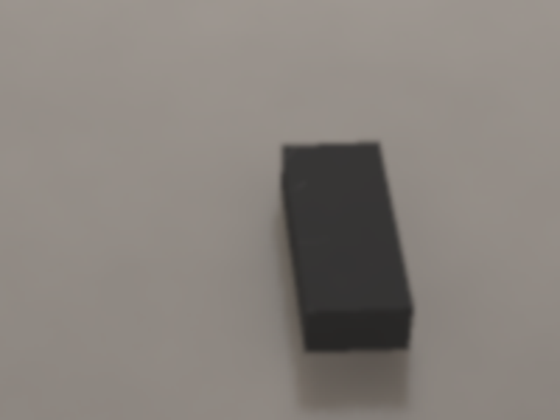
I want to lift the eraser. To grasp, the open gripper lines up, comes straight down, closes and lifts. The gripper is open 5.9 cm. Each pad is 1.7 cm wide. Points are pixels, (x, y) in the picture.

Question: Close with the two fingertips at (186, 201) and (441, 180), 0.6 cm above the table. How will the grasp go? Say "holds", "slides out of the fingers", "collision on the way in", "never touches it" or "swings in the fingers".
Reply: holds
